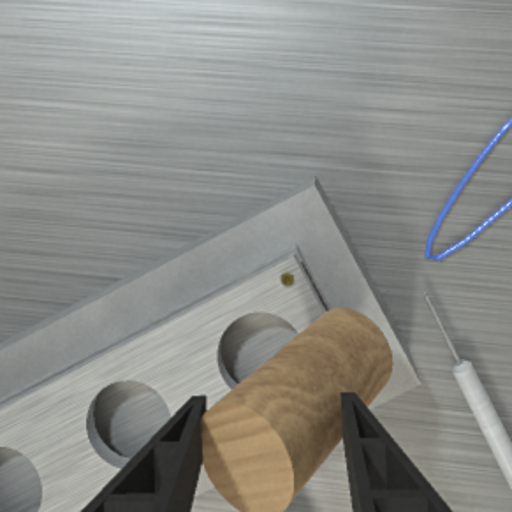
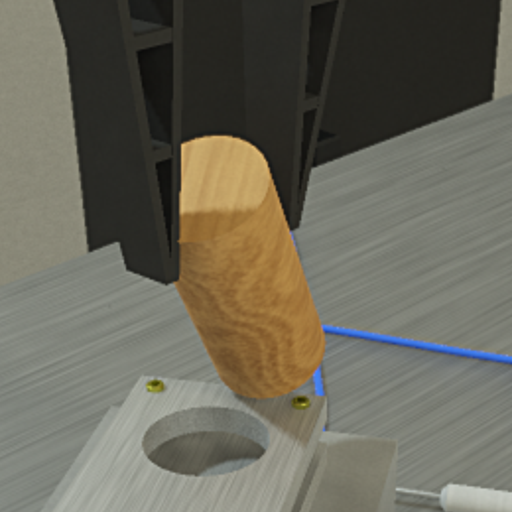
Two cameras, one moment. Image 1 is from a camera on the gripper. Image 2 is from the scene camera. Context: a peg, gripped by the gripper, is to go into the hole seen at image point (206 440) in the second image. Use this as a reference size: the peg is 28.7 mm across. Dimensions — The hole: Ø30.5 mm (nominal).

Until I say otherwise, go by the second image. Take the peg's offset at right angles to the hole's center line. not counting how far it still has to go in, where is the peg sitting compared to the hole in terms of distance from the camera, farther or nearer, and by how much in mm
farther, 25.9 mm
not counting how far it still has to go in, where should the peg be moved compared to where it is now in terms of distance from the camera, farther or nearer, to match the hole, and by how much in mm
nearer, 25.9 mm
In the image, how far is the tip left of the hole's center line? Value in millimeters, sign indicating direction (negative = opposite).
-16.3
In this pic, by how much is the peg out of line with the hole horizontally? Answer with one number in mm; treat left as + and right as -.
-16.3 mm
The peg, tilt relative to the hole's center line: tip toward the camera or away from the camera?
Away
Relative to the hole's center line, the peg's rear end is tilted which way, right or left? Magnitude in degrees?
Left, 13°
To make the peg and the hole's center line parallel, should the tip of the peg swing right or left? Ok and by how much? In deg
Left, 13°
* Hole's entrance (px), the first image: [261, 357]
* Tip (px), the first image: [350, 351]
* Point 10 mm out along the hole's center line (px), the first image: [258, 369]
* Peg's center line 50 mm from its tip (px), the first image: [266, 436]
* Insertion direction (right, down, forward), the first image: [0.09, 0.03, 1.00]
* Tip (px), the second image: [269, 350]
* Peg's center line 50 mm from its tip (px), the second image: [216, 220]
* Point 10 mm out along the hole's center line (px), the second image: [204, 404]
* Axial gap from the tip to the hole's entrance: 9.5 mm
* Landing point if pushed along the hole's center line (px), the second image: [270, 382]
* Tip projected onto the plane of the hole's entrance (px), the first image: [349, 341]
